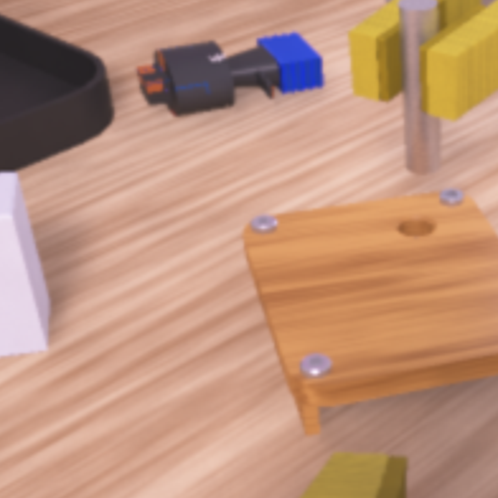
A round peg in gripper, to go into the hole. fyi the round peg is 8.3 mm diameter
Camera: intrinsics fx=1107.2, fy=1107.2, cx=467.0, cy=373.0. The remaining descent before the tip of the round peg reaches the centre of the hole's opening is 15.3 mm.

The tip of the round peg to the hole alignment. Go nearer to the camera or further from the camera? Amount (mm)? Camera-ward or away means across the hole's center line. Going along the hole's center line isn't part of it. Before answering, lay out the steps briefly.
Tip at (423, 165), hole at (415, 225)
Gap along the axis ≈ 15.3 mm
Pushed straight in, it lands at (423, 223)
Its miss has a component of 2.8 px further from the camera
Scale that way ≈ 2.13 px/mm
Offset = 2.8 / 2.13 = 1.3 mm
So: 1.3 mm nearer
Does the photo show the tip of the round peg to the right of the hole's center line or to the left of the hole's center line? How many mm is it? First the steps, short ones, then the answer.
Tip at (423, 165), hole at (415, 225)
Gap along the axis ≈ 15.3 mm
Pushed straight in, it lands at (423, 223)
Its miss has a component of 7.7 px to the right
Scale that way ≈ 4.15 px/mm
Offset = 7.7 / 4.15 = 1.9 mm
So: 1.9 mm right
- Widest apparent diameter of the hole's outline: 36 px
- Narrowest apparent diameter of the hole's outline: 18 px
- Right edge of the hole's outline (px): (433, 225)
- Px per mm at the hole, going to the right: 4.2
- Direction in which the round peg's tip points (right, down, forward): [0.00, 0.76, 0.65]
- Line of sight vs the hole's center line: 59°
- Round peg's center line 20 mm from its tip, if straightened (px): (423, 84)
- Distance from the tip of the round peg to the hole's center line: 2.3 mm
